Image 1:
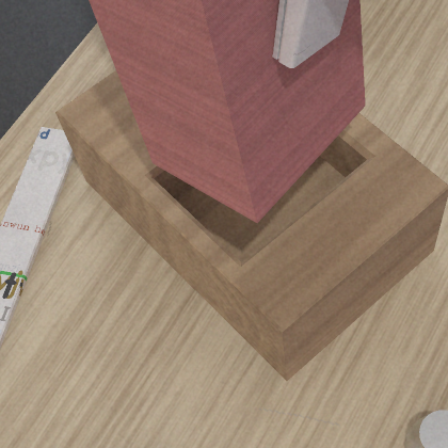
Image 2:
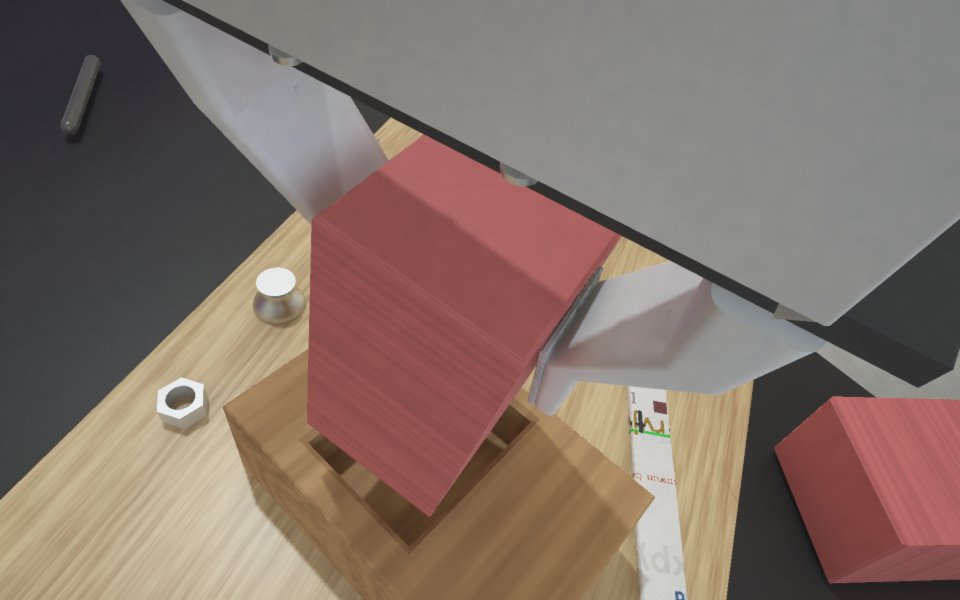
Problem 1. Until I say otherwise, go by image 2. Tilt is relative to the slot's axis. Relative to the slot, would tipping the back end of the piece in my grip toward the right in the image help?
No

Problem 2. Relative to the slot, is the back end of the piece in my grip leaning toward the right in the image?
Yes

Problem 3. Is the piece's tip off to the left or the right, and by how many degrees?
The left, 5.8°

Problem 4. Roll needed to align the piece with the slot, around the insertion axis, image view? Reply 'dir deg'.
cw 9.4

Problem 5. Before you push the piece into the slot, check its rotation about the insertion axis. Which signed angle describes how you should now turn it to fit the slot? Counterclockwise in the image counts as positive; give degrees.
-9.4°

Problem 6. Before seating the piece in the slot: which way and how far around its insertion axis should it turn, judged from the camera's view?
clockwise 9.4°

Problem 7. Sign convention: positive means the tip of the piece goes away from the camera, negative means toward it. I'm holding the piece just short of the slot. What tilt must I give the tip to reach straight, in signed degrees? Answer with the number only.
-4.5

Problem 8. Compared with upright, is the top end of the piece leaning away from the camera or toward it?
toward

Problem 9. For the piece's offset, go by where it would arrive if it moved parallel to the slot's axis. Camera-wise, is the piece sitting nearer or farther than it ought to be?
farther

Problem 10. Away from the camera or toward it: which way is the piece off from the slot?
away

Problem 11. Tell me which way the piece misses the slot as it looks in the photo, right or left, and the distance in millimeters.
Left, 1.2 millimeters
